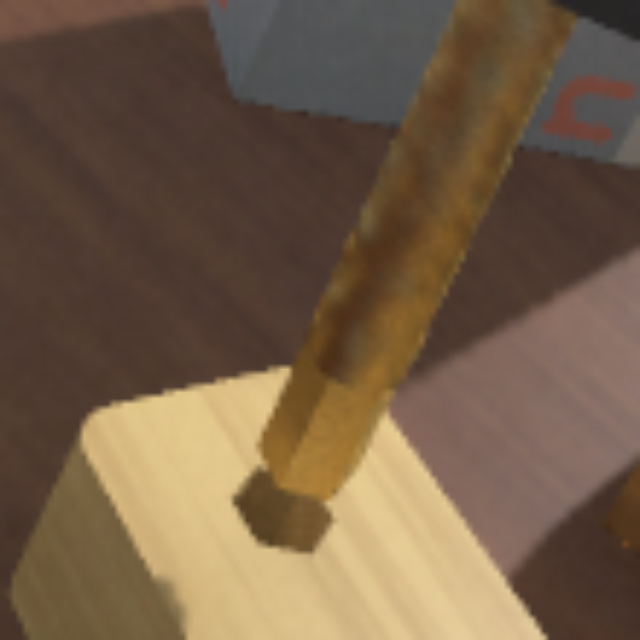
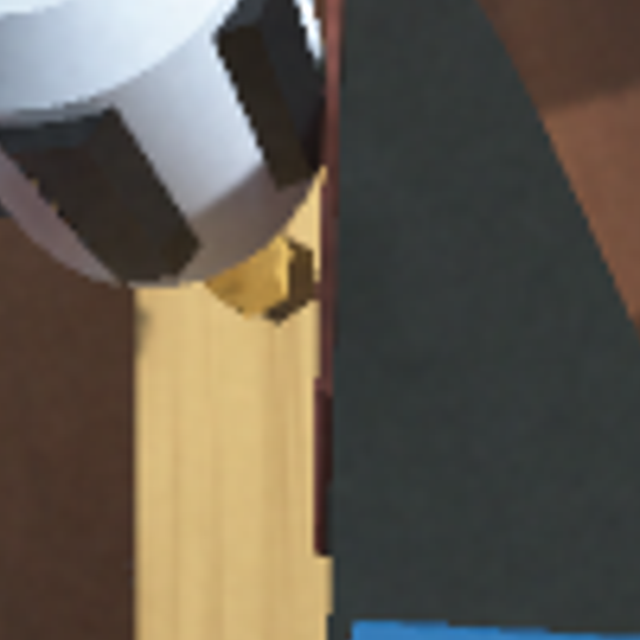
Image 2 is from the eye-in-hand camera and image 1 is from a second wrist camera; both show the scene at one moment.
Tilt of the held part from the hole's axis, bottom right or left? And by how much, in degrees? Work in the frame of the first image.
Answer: 2° right
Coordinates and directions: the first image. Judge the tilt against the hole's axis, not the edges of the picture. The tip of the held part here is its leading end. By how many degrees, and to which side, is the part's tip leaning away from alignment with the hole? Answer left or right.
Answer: 2 degrees, right
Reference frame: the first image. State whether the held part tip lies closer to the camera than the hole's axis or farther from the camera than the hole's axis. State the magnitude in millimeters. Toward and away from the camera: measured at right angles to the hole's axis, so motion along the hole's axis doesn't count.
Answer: 1.8 mm closer
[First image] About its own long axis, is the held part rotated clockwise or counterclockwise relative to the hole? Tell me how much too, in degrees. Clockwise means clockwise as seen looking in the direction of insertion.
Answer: 4° clockwise
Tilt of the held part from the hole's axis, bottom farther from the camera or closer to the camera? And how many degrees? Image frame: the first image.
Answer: 2° farther
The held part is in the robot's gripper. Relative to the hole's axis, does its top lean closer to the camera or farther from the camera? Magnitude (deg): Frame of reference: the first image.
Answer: 2° closer
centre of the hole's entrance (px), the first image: (283, 509)
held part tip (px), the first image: (304, 462)
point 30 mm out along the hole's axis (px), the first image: (459, 169)
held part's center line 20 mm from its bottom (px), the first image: (412, 233)
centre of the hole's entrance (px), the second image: (275, 275)
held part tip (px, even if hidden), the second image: (251, 273)
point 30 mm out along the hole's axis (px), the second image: (248, 185)
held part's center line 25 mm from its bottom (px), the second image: (208, 196)
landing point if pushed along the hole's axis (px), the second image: (256, 288)
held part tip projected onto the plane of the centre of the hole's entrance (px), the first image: (272, 526)
